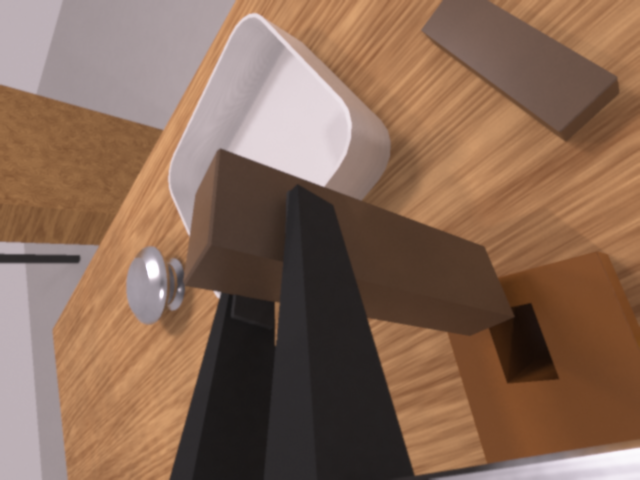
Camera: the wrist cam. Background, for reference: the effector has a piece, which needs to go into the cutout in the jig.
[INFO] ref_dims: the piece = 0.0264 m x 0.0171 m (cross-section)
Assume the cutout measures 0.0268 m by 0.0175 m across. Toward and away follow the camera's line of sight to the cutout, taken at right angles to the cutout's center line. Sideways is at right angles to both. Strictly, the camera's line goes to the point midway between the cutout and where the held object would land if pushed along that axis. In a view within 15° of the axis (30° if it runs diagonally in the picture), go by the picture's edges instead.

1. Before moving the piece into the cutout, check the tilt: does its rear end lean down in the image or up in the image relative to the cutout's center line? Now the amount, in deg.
19 degrees up
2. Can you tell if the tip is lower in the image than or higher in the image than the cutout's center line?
Higher
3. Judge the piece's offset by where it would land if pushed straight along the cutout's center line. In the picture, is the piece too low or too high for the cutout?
It's too high in the picture.
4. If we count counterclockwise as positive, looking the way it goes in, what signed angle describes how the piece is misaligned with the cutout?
11°
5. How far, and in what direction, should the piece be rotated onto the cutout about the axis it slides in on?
11 degrees clockwise
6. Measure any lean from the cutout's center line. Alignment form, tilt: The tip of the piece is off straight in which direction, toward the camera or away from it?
The tip is off straight by 11° toward the camera.
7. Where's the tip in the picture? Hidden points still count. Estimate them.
(478, 290)
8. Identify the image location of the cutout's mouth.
(519, 343)
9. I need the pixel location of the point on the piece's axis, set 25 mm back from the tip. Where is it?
(427, 277)
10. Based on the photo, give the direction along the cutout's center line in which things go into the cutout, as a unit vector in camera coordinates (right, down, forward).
[0.67, 0.05, 0.74]
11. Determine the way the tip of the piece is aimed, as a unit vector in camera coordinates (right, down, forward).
[0.84, 0.24, 0.48]
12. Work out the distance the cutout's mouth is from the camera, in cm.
15.7 cm
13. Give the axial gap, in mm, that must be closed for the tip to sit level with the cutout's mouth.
19.2 mm
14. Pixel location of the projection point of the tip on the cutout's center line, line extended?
(504, 353)
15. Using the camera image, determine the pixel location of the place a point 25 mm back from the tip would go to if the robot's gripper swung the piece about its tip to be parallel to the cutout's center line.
(449, 295)
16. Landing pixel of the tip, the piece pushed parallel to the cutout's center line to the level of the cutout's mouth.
(495, 288)
